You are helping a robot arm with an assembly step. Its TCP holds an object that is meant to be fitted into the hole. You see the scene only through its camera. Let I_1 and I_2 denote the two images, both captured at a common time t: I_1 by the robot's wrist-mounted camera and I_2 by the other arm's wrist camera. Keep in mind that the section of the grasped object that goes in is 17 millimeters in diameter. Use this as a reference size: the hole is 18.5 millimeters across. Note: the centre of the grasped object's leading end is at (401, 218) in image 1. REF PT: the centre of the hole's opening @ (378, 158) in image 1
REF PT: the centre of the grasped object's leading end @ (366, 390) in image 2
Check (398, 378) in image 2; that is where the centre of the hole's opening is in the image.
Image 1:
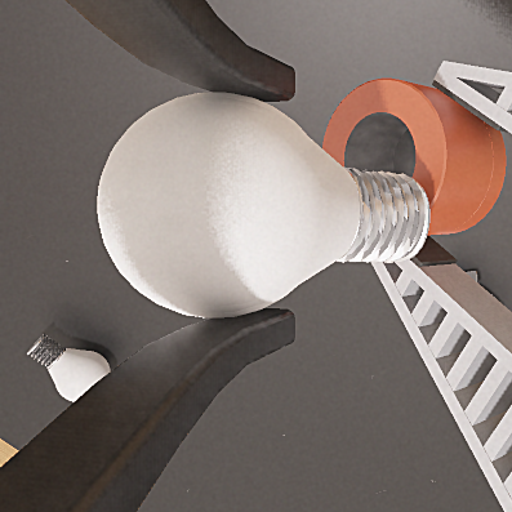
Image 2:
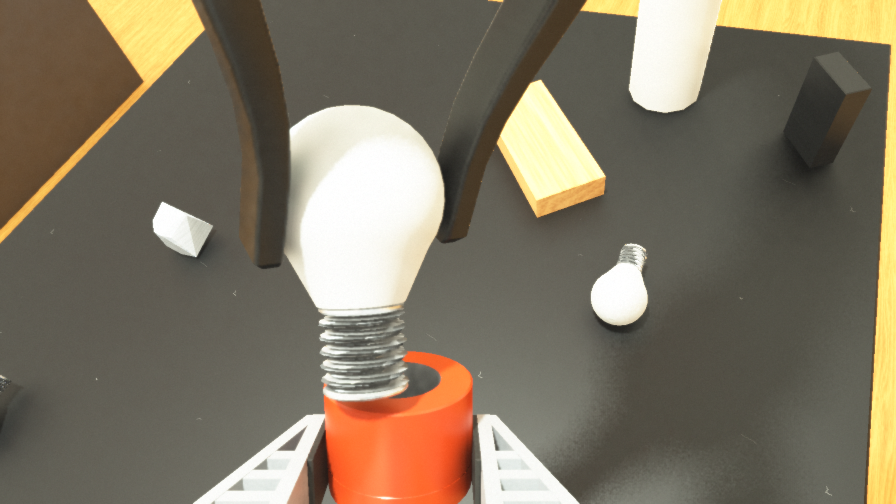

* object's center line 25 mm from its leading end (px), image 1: (289, 210)
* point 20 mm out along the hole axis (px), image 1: (308, 151)
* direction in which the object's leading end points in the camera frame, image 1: [0.73, 0.07, 0.68]
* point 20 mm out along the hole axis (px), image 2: (396, 290)
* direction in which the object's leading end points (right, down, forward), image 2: [0.05, 1.00, 0.03]
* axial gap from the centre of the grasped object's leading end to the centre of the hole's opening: 0.0040 m
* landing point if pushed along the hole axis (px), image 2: (366, 409)
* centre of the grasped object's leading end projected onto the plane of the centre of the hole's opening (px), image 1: (413, 218)
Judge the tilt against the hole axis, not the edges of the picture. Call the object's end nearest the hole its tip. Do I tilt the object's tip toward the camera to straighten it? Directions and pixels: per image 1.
No.
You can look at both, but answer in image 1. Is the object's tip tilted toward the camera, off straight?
Yes.
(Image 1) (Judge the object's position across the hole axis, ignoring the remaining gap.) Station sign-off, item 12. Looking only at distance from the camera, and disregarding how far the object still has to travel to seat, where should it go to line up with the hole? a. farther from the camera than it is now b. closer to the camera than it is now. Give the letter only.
a
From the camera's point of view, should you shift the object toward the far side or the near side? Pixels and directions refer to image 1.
The far side
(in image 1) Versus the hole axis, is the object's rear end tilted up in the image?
yes
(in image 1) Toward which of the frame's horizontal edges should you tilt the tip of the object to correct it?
Toward the top edge
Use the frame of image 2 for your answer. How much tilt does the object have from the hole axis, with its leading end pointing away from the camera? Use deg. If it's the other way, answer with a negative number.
-11
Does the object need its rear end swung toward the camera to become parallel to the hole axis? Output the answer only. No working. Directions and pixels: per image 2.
yes
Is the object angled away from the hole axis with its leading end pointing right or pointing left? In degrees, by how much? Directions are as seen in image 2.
right, 1°
